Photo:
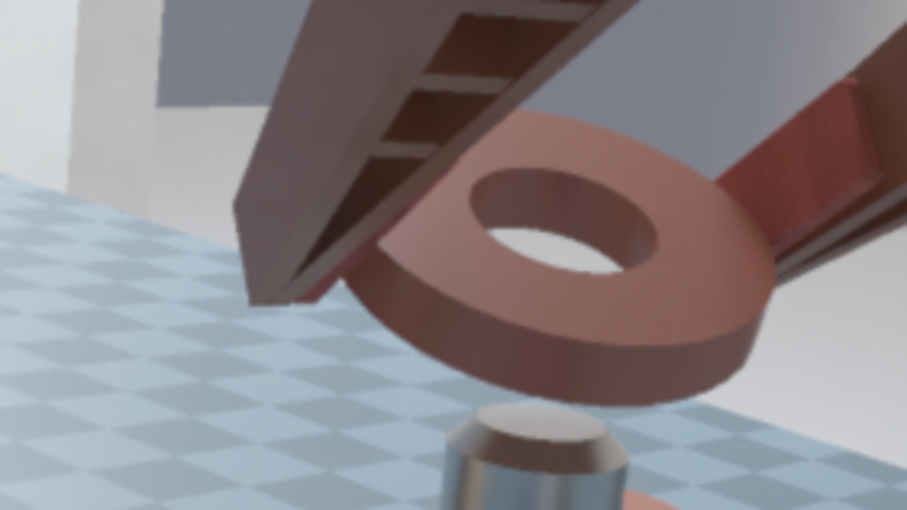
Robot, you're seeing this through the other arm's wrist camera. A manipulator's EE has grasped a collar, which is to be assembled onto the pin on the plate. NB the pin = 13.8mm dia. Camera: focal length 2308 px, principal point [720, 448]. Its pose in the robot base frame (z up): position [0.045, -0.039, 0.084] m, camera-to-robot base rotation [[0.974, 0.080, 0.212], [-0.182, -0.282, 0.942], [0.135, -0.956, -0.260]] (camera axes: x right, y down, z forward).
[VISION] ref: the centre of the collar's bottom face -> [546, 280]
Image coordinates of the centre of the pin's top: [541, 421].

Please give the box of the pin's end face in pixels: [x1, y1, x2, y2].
[476, 403, 606, 440]

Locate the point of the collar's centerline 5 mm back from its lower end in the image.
[562, 224]

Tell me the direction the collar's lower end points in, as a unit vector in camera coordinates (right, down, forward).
[-0.28, 0.79, 0.54]

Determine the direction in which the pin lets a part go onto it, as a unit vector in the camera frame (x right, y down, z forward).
[-0.13, 0.96, 0.26]

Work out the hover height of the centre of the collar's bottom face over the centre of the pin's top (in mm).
10.3

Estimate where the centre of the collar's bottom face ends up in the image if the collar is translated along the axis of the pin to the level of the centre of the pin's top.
[530, 413]

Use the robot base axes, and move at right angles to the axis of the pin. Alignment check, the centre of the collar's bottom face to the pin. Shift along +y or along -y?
-y

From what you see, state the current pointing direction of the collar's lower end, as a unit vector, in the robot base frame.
[-0.09, 0.34, -0.94]

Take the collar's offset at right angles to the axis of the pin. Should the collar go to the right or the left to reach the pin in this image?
The right

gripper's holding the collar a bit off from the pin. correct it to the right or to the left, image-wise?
to the right

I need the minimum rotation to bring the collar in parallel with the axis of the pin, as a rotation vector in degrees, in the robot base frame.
[-20, -5, 0]

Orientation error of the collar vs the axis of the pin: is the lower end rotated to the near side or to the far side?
Far side

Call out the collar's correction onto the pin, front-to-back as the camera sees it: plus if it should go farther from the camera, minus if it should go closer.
-1.9 mm

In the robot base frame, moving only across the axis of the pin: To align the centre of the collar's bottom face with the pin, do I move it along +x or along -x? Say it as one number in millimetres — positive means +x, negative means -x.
0.6

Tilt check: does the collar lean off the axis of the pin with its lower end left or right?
Left

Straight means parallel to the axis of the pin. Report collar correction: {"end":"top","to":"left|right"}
{"end":"top","to":"left"}

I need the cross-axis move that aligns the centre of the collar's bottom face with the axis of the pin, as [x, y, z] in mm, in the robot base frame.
[0.6, -2.0, 0.0]

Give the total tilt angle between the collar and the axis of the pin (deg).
20
